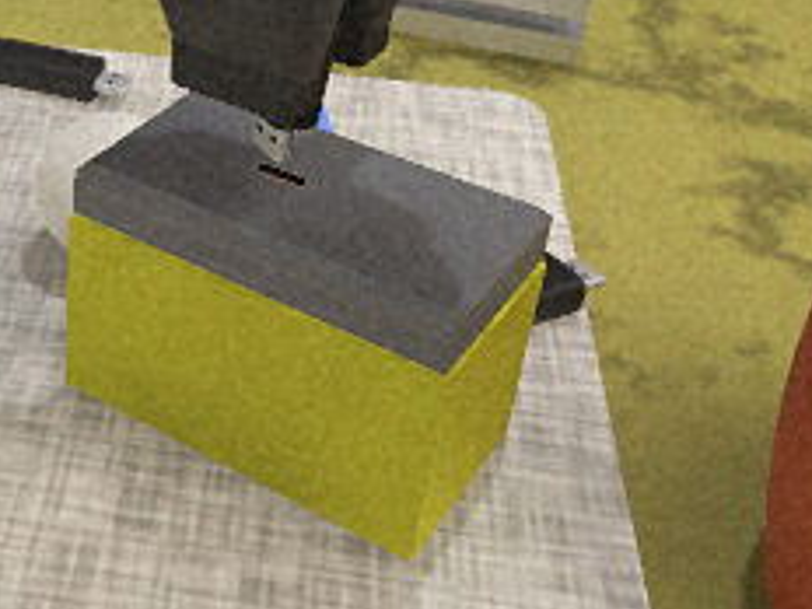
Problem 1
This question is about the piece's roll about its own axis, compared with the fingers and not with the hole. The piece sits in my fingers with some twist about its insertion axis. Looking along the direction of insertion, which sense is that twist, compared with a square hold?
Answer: Clockwise

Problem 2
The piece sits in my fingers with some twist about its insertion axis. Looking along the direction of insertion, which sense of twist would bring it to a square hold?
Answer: Counterclockwise

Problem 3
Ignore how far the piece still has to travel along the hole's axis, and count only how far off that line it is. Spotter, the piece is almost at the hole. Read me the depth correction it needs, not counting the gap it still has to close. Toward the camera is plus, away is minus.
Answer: -6.0 mm

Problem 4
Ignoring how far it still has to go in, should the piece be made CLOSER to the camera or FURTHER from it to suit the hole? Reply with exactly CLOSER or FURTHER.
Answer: FURTHER

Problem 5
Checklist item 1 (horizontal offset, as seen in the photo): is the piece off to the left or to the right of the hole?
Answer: Left

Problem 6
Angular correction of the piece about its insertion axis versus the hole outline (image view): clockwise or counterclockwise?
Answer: counterclockwise

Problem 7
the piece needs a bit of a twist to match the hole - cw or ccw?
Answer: ccw

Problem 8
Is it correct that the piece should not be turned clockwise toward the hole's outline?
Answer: Yes
